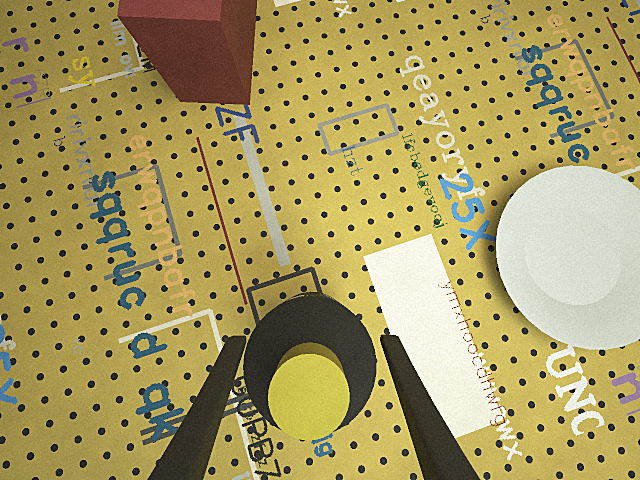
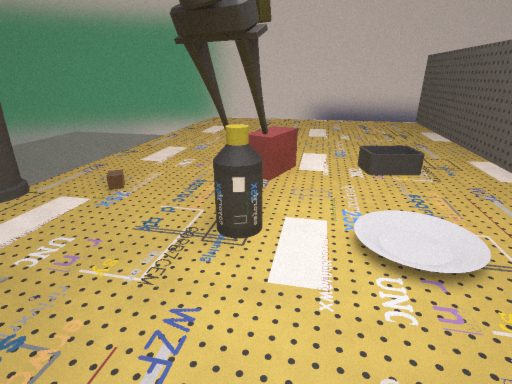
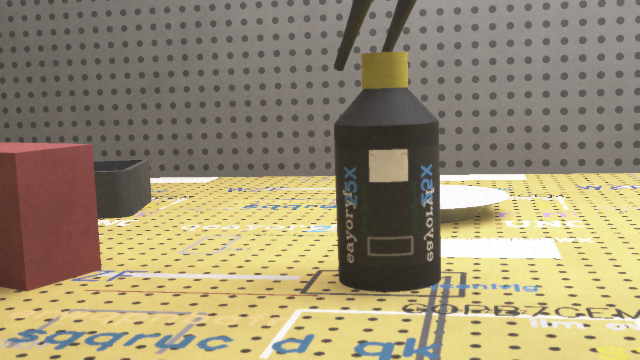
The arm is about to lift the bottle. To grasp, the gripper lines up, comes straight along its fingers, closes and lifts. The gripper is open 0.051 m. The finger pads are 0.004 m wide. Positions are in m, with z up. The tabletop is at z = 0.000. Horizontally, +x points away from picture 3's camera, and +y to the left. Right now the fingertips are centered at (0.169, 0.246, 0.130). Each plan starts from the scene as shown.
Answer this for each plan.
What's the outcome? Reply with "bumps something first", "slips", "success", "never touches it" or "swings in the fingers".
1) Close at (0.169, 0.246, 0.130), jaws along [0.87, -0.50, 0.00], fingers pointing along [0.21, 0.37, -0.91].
slips
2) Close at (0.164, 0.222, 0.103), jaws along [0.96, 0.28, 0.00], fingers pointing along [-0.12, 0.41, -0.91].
bumps something first
